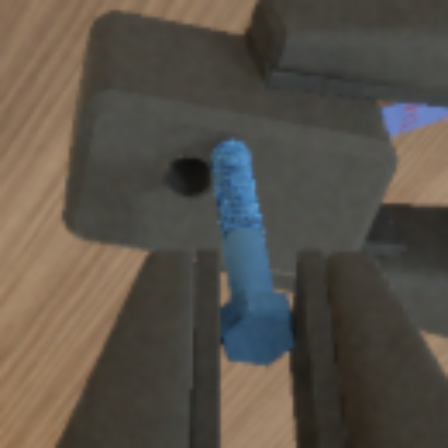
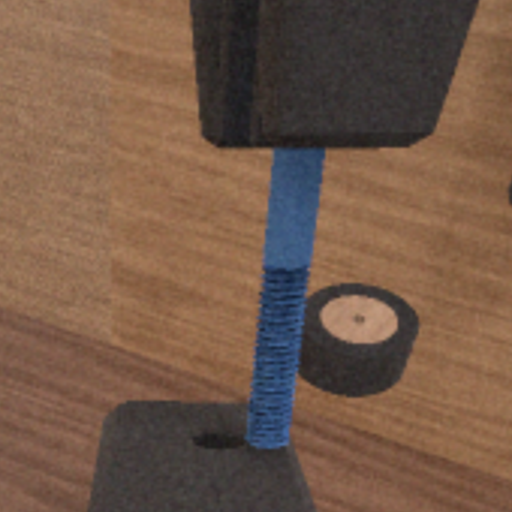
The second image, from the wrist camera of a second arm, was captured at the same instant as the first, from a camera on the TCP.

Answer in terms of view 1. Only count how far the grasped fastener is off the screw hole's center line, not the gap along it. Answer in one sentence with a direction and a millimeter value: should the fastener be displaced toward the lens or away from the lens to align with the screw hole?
It should be displaced 2.9 mm away from the lens.
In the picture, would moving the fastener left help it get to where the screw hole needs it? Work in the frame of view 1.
Yes
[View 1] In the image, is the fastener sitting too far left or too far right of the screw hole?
Right
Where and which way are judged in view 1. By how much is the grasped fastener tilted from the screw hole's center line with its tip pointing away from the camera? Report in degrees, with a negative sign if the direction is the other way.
-1.2
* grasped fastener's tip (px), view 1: [230, 156]
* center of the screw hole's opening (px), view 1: [189, 178]
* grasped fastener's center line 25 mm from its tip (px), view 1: [254, 315]
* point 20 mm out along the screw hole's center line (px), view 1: [196, 297]
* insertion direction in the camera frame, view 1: [0.02, -0.70, 0.71]
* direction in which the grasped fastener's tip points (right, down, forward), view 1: [0.00, -0.71, 0.70]
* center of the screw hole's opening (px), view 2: [217, 438]
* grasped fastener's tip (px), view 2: [266, 440]
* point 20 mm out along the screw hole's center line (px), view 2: [238, 202]
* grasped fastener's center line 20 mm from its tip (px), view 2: [294, 192]
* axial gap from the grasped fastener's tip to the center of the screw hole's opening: 1.1 mm
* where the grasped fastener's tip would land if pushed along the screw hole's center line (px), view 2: [265, 452]
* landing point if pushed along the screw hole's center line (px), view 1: [229, 150]
